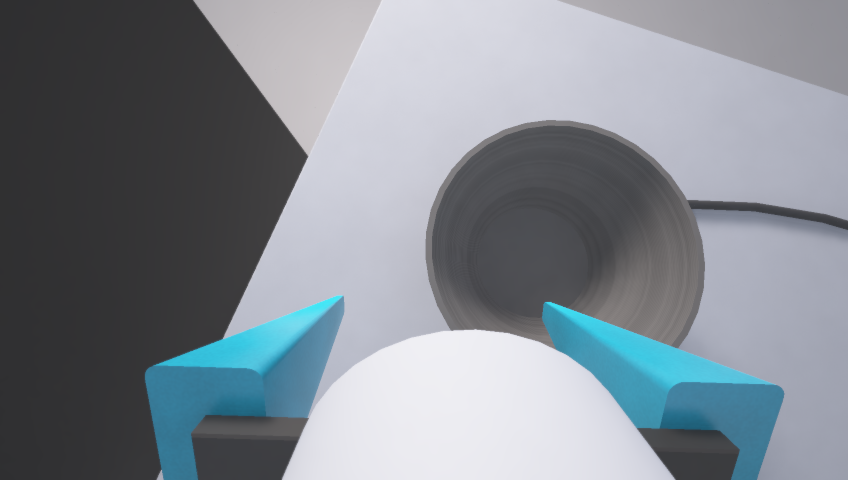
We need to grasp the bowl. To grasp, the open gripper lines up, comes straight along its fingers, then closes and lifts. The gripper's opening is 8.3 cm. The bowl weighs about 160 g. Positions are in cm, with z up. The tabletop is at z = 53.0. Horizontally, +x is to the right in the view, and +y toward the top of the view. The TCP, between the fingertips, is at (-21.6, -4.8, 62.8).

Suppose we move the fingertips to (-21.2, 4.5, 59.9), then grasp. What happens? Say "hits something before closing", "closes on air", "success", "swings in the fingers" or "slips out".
closes on air
